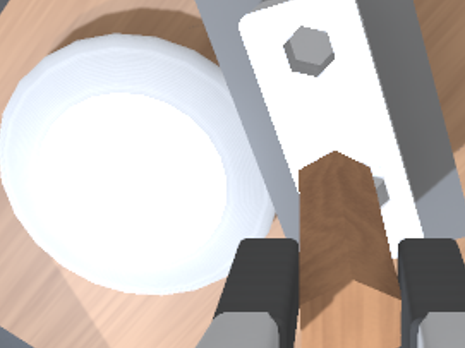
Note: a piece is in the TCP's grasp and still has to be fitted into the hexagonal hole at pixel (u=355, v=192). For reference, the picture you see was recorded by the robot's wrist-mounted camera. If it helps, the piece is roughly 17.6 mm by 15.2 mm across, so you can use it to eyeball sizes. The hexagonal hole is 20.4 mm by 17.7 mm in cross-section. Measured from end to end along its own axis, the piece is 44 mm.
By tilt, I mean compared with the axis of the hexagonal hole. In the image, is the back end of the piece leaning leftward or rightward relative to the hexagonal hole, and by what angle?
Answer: Rightward, 4°

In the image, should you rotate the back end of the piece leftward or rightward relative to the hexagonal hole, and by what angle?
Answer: Leftward, 4°

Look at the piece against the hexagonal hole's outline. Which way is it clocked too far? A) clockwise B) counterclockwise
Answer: A

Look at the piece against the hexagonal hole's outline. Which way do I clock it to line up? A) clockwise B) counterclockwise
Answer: B

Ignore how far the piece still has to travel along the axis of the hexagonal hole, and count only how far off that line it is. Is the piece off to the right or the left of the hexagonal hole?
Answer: It's off to the left.

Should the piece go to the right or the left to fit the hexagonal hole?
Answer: It should go to the right.

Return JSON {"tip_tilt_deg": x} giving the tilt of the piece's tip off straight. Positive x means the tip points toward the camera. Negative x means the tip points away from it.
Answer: {"tip_tilt_deg": 6}

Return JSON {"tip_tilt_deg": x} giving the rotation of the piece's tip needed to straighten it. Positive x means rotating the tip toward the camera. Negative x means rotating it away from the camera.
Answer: {"tip_tilt_deg": -6}

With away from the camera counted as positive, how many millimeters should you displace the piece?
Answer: 18.2 mm
